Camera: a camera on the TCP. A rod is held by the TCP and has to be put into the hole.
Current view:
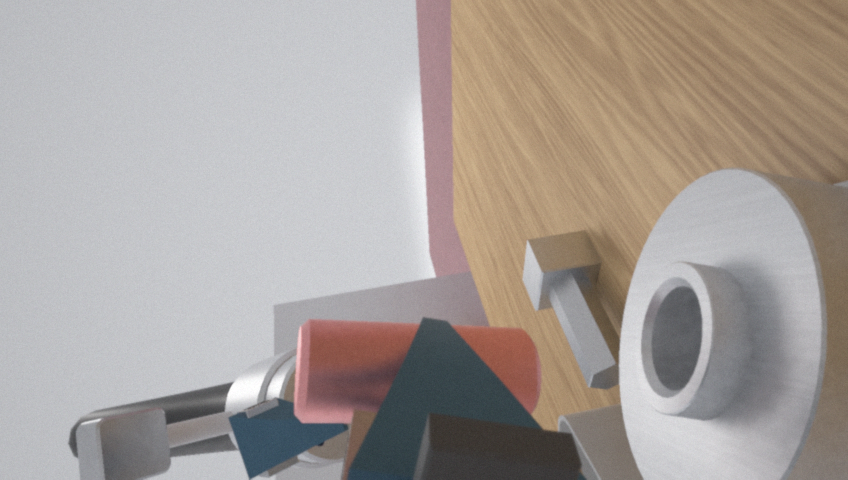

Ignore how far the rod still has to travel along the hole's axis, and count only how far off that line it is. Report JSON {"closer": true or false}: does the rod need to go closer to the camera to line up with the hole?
{"closer": true}
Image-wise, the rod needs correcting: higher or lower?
Higher
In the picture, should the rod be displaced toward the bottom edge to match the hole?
No
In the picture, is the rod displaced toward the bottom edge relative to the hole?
Yes
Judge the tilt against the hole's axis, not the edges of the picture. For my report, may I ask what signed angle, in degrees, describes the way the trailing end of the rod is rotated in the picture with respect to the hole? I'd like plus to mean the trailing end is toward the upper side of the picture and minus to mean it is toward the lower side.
-6°
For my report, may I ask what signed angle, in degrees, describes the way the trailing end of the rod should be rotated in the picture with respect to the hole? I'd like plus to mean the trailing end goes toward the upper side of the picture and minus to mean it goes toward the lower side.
+6°
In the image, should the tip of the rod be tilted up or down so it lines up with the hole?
down
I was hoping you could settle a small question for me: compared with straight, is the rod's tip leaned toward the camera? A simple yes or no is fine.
No
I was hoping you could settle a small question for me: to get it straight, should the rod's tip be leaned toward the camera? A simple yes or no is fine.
Yes
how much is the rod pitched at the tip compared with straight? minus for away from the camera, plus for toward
-8°
